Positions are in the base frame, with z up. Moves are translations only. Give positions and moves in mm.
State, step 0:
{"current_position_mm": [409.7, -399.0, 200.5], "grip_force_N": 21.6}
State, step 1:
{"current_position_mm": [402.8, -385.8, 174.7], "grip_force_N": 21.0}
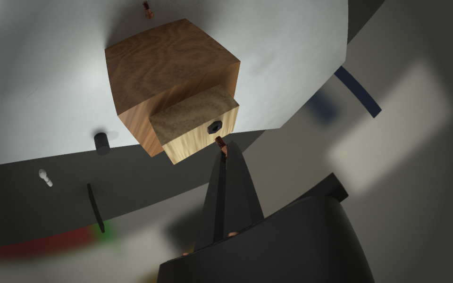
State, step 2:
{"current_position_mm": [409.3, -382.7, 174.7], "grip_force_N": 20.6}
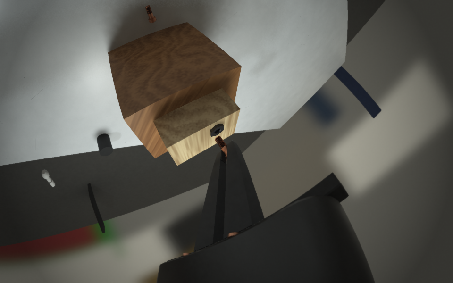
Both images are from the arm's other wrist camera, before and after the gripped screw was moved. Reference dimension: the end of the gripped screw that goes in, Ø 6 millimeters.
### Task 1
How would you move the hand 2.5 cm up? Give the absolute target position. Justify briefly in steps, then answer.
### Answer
Now at [409.3, -382.7, 174.7]
Move by [0.0, 0.0, 25.0]
x: 409.3 + 0.0 = 409.3
y: -382.7 + 0.0 = -382.7
z: 174.7 + 25.0 = 199.7
So: [409.3, -382.7, 199.7]
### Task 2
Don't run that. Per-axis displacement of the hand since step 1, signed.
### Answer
[6.5, 3.1, 0.0]
